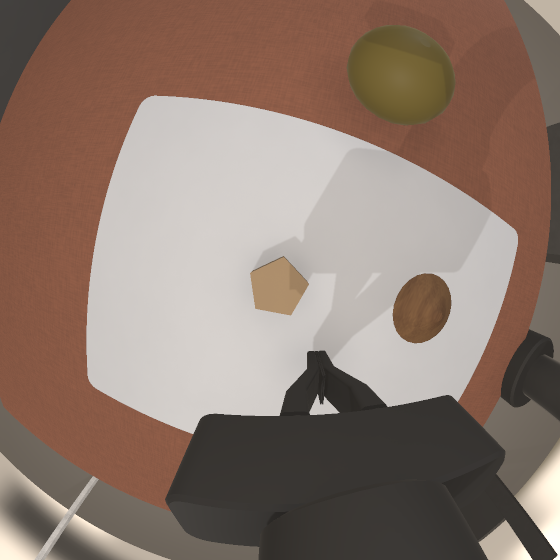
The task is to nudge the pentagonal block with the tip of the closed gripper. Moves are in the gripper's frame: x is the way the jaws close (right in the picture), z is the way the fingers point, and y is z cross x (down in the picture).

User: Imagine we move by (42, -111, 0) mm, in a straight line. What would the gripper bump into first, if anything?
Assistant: Nothing

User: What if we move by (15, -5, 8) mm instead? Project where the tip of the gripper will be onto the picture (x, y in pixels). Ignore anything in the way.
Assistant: (335, 353)

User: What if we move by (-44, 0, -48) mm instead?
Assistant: (243, 406)
